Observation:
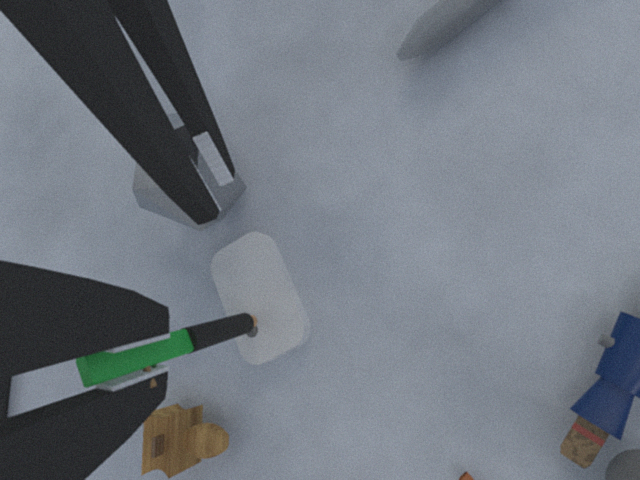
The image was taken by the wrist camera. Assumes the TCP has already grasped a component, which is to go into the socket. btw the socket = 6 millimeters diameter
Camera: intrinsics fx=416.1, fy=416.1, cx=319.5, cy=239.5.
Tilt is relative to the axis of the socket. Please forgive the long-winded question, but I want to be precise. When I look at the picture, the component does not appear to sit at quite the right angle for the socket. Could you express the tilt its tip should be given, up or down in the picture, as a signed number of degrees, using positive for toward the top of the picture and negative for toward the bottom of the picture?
-8.1°

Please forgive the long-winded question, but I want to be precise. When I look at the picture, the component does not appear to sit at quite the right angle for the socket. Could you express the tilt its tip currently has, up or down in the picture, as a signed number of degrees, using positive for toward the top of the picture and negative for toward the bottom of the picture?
+8.1°

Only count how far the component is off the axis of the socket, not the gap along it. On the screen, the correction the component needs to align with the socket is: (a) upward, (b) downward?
(b) downward
